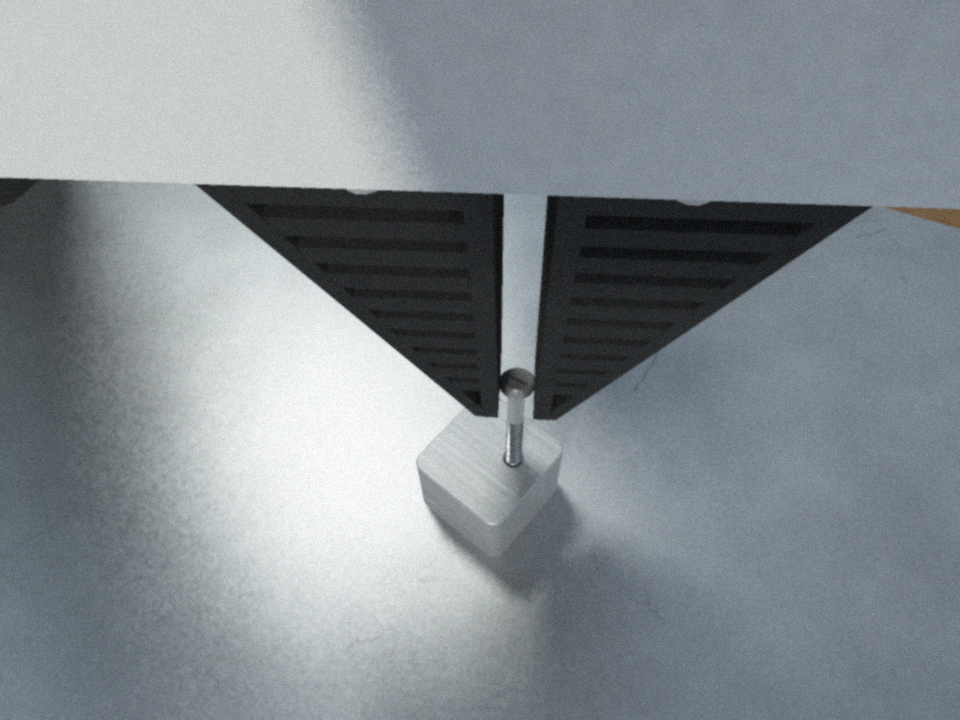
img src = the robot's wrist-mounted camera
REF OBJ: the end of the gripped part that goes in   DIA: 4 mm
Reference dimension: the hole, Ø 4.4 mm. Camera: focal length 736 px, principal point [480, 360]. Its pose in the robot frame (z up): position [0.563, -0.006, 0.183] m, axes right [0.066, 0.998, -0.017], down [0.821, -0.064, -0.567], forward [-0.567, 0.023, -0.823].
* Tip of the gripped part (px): [513, 459]
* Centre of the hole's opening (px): [513, 457]
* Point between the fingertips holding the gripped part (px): [516, 388]
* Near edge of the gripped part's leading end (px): [512, 465]
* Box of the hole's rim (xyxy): [504, 449, 522, 466]
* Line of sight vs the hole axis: 27°
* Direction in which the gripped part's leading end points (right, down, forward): [0.00, 0.72, 0.69]

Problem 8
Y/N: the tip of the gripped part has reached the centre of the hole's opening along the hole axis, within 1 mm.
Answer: Yes
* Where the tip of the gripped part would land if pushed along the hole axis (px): [513, 460]
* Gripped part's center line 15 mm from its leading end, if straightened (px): [514, 428]

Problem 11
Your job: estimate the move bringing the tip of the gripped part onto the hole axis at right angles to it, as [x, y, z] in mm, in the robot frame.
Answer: [-0.6, 0.1, 0.0]

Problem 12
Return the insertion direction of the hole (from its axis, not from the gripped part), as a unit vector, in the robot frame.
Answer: [0.00, 0.00, -1.00]

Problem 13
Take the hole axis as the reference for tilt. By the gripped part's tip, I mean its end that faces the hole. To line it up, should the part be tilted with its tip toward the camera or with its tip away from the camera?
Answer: Tilt it 12° with its tip away from the camera.

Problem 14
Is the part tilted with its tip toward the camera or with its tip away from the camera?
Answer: It's tilted 12° with its tip toward the camera.

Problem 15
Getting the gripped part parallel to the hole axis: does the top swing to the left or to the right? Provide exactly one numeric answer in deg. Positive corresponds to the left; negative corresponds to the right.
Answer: 0

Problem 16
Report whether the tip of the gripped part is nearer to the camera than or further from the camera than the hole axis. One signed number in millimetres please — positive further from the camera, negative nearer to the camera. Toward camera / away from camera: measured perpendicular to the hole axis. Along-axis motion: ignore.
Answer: -0.6

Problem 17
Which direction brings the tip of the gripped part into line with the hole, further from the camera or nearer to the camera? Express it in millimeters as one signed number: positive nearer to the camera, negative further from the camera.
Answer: -0.6

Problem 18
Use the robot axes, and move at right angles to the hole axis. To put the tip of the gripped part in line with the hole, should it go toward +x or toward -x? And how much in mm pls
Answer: -x, 0.6 mm
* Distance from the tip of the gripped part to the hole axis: 0.6 mm
